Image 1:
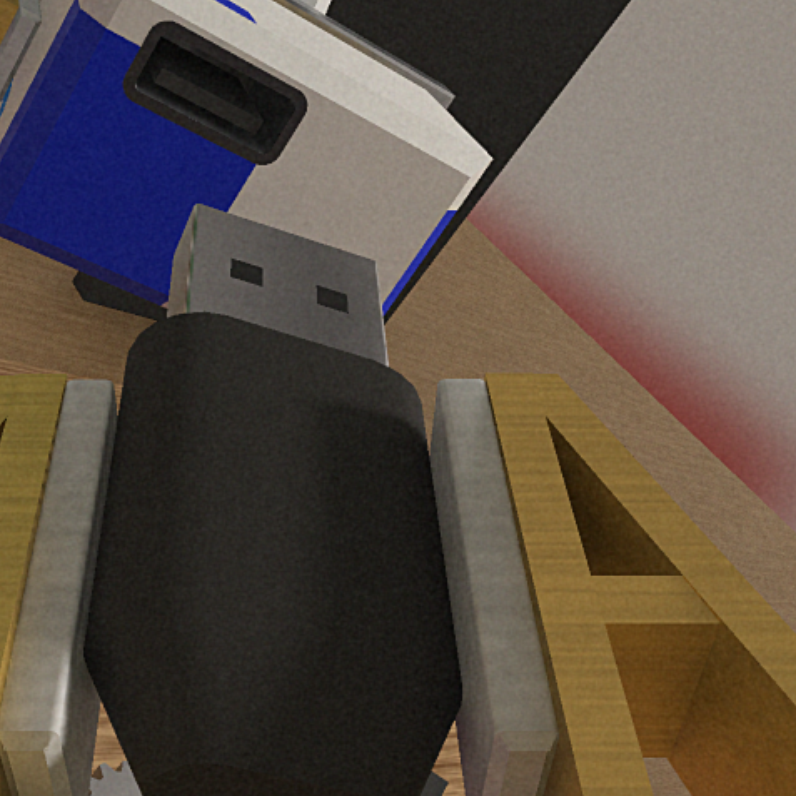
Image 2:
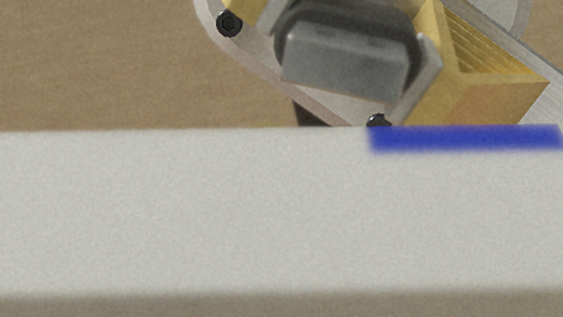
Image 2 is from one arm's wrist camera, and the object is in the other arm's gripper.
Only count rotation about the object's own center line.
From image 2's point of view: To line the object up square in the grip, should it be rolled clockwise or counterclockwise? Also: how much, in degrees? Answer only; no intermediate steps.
clockwise, 21.4°

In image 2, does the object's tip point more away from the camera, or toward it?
toward
